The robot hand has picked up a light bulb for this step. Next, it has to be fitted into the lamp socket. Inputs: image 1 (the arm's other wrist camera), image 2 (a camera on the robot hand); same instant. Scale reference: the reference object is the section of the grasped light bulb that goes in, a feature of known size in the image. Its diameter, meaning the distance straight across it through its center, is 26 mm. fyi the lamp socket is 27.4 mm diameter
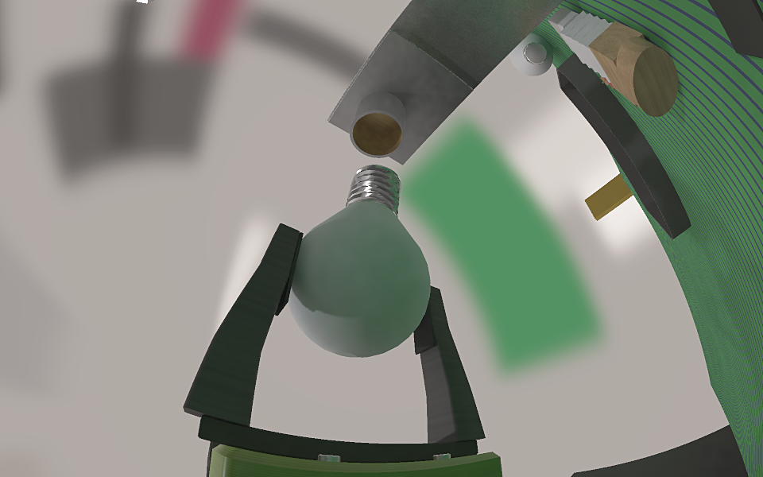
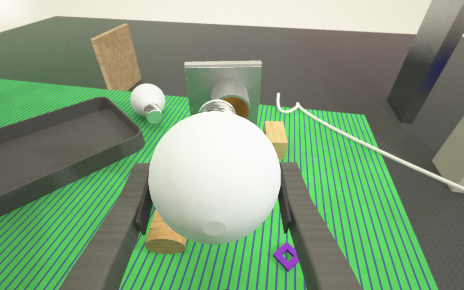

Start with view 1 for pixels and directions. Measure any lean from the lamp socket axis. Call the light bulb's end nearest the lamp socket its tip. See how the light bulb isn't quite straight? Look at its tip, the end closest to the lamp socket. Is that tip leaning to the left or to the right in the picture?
Right

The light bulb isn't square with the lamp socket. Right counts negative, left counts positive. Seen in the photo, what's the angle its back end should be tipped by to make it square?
-2°

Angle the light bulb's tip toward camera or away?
away

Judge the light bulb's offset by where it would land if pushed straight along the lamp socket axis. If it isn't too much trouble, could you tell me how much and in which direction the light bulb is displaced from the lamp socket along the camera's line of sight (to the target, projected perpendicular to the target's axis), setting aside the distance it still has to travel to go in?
14.9 mm away from the camera

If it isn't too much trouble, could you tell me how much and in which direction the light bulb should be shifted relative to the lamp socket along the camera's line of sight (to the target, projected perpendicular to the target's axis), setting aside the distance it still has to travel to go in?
14.9 mm toward the camera
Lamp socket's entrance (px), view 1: (377, 135)
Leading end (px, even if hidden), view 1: (377, 181)
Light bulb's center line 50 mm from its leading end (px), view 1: (361, 264)
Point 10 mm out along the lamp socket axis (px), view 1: (375, 144)
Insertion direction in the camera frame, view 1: [0.07, -0.76, 0.65]
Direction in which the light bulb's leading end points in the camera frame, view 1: [0.12, -0.81, 0.57]
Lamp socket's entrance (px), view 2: (231, 113)
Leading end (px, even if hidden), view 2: (217, 116)
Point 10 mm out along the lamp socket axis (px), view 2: (231, 120)
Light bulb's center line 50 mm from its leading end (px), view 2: (216, 162)
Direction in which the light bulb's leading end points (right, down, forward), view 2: [-0.04, -0.55, 0.84]
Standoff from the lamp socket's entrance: 22.9 mm
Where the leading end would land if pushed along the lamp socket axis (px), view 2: (217, 99)
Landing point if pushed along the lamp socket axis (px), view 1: (380, 158)

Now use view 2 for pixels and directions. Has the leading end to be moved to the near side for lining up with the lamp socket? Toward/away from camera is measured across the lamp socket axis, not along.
No

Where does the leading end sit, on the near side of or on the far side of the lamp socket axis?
Near side
